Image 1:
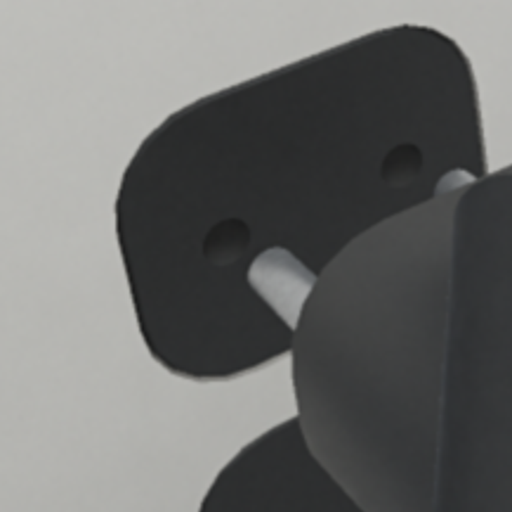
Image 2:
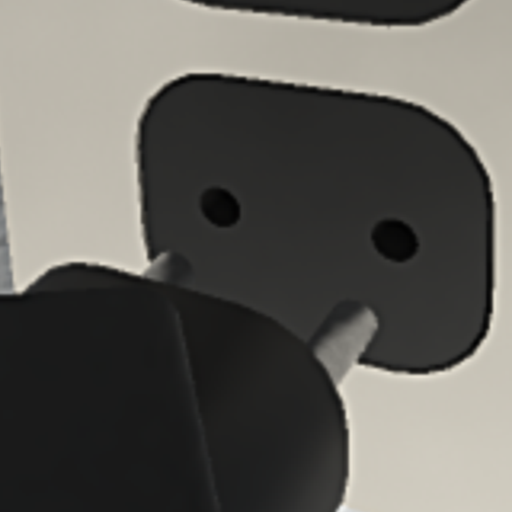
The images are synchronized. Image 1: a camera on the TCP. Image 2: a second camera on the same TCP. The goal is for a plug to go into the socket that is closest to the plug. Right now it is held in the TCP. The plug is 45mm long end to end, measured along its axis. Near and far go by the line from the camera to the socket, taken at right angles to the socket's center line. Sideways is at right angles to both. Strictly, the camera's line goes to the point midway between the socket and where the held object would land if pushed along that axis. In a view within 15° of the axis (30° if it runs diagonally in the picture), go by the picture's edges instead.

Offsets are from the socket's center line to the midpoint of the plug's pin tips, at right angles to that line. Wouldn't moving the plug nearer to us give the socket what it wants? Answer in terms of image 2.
Yes
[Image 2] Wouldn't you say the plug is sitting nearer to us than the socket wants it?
No
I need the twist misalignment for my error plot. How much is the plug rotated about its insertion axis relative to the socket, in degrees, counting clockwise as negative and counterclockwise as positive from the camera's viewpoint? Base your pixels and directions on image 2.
-2°
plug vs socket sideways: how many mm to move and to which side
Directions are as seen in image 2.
1.4 mm, left
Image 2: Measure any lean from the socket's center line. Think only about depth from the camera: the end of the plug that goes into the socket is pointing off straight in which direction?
Toward the camera
